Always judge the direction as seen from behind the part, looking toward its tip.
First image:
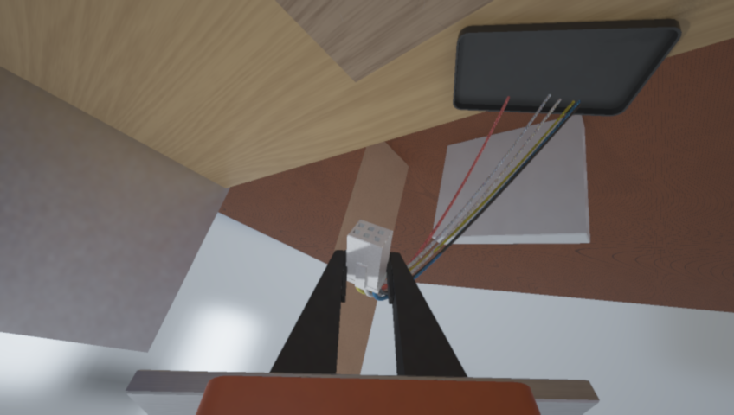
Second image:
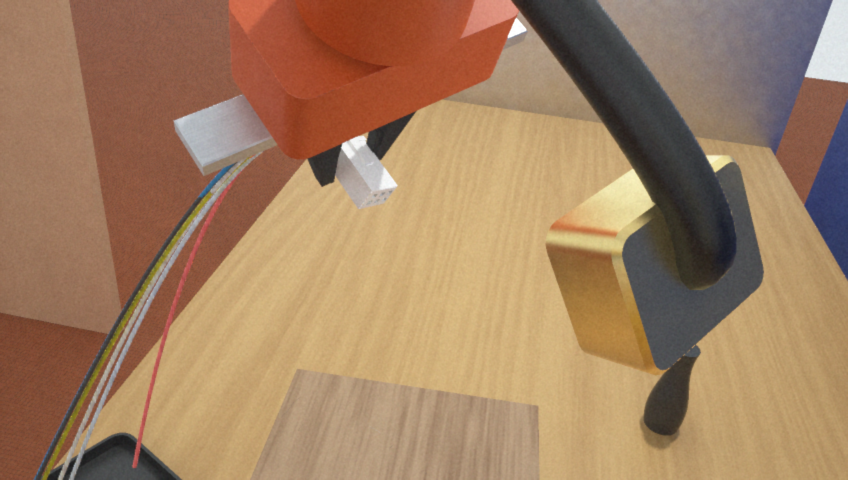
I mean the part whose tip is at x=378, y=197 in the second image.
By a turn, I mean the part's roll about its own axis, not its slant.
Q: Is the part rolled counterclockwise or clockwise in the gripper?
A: Counterclockwise
